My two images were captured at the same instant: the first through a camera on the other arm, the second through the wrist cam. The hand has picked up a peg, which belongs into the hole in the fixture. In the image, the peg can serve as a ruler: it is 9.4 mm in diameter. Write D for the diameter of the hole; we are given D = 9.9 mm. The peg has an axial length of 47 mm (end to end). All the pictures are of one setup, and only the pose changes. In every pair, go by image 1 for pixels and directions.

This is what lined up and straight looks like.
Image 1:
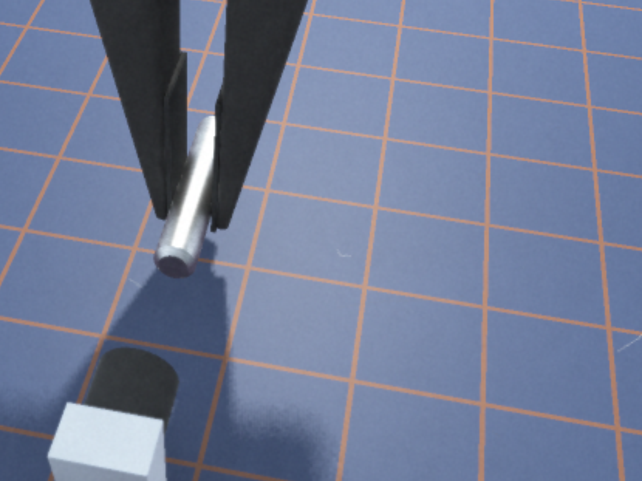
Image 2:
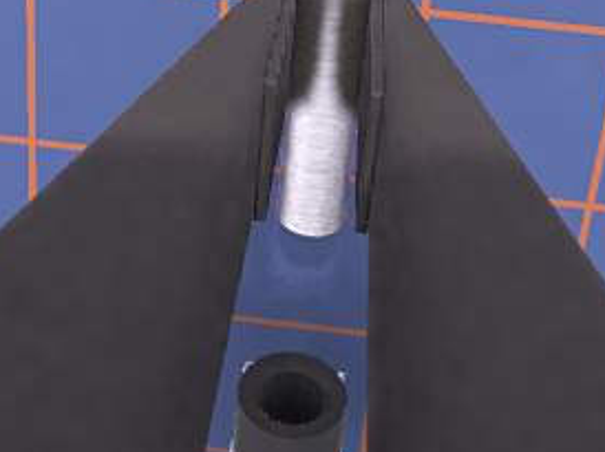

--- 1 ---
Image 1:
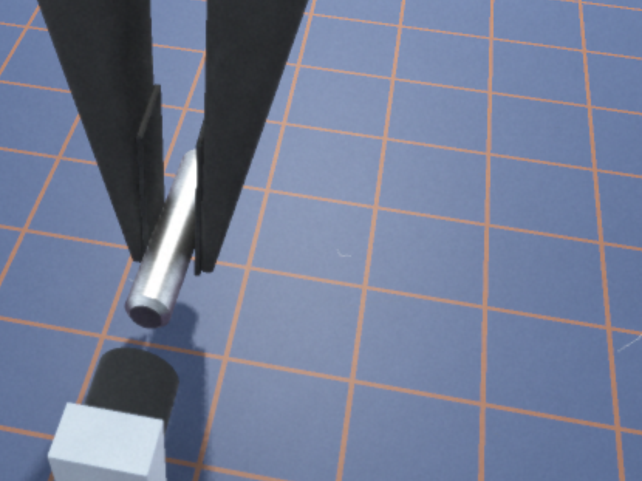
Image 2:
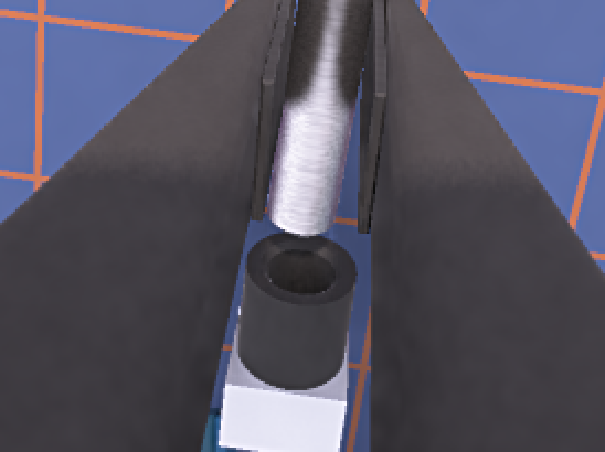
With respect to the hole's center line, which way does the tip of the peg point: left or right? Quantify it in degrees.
Left, 1.6°

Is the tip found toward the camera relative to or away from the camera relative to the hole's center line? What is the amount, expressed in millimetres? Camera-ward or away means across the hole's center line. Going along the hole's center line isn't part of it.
Toward, 4.0 mm

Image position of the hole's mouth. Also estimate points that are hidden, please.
(138, 374)

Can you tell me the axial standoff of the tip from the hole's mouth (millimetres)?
10.7 mm
